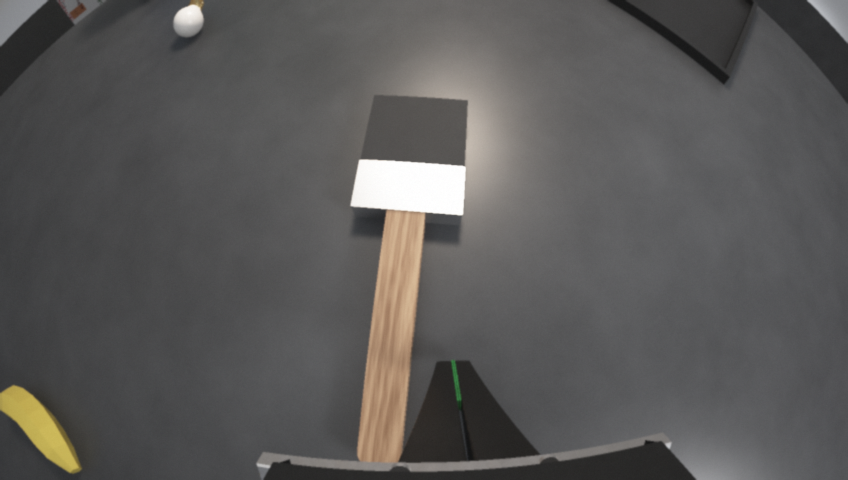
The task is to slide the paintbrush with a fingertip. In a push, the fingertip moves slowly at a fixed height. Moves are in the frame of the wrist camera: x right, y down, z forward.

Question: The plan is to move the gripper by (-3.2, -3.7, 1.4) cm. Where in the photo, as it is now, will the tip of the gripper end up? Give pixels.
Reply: (381, 277)

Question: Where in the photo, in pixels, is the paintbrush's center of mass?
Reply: (406, 216)

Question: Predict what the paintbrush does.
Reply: It slides, and turns clockwise by about 15° (seen from above).
